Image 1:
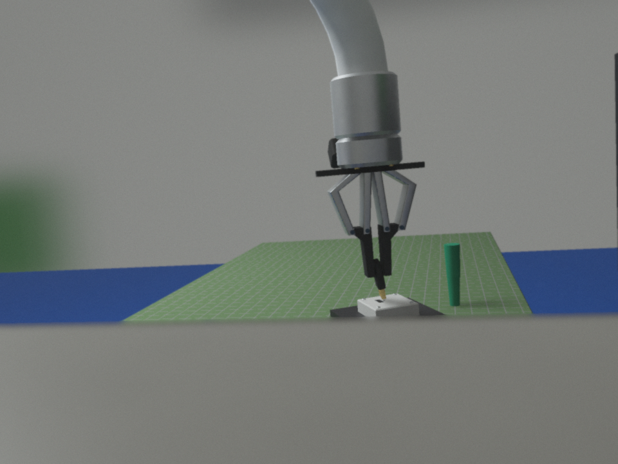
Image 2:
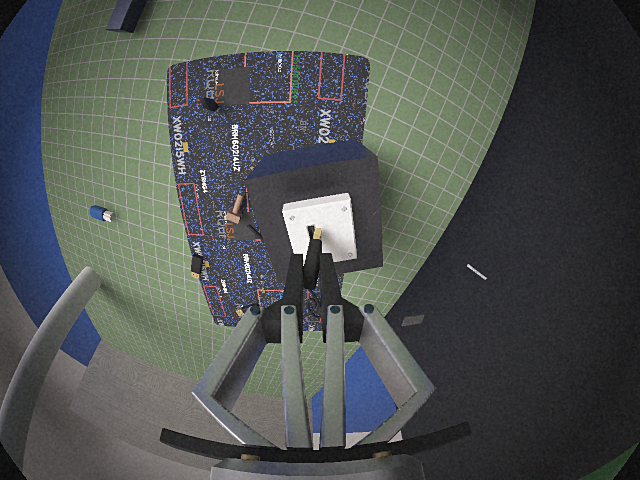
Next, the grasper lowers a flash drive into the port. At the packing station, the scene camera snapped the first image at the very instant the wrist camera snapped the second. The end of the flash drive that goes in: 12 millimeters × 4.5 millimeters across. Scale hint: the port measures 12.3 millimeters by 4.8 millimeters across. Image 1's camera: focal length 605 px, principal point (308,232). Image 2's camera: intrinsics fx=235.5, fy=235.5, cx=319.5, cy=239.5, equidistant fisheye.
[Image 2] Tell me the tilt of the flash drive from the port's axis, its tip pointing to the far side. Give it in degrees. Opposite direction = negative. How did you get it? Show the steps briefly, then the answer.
If it were straight, the flash drive would be seen about 31° from end-on
It's seen about 44° from end-on
Its back end leans 44 - 31 = 13° to the far side, so its tip points to the near side
=> -13
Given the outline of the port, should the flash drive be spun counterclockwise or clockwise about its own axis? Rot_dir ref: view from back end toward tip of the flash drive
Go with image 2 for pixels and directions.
Counterclockwise
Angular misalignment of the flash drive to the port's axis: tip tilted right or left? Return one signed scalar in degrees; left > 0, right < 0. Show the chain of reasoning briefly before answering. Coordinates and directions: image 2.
Tip at (318,234)
30 mm back along its center line: (311,268)
If it were straight, that would be at (320,260)
The difference has a component of 8.9 px left
At about 1.69 px/mm, that's 8.9 / 1.69 = 5.3 mm
Its back end leans asin(5.3 / 30) = 10° that way, so its tip points right
=> -10
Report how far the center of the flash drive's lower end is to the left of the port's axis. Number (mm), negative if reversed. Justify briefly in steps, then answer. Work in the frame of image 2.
Tip at (318,234), port at (312,233)
Gap along the axis ≈ 3.8 mm
Pushed straight in, it lands at (318,231)
Its miss has a component of 6.2 px right
Scale that way ≈ 1.42 px/mm
Offset = 6.2 / 1.42 = 4.4 mm
=> -4.4
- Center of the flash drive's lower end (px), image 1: (382,296)
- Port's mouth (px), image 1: (379,301)
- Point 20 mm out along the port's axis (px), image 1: (378,282)
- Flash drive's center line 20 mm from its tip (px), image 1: (379,279)
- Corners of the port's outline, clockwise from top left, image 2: (307,226), (313,225), (317,240), (310,241)
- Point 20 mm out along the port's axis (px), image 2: (312,249)
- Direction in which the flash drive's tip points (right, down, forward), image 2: [0.13, -0.70, 0.70]
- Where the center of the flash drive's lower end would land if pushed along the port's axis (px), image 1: (383,300)
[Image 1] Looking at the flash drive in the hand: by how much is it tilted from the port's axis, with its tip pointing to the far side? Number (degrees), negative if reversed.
14
